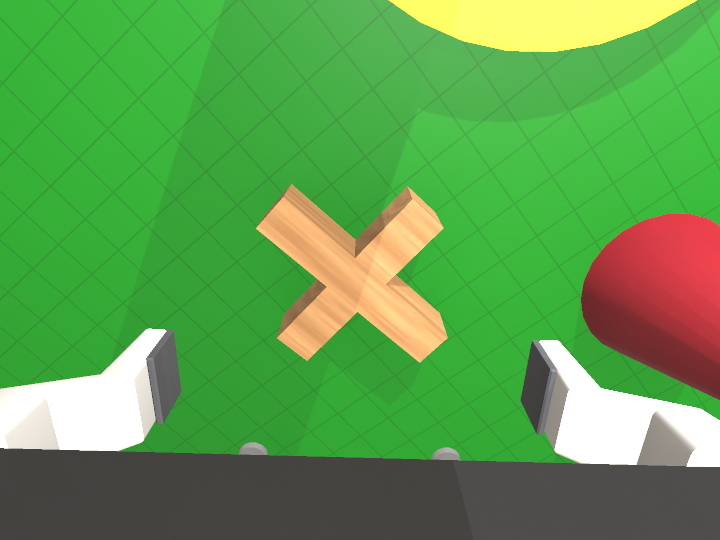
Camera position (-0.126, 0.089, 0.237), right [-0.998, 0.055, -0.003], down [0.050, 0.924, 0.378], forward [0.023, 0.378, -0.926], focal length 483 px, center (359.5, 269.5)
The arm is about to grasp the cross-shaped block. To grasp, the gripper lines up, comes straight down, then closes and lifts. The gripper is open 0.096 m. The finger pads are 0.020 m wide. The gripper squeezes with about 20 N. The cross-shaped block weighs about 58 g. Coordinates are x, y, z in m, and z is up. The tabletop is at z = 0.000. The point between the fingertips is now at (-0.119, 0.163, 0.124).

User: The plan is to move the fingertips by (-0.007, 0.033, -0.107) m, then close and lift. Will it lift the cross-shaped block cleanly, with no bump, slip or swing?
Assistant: Yes

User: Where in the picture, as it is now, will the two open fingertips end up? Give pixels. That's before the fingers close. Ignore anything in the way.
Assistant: (279, 299) and (468, 304)
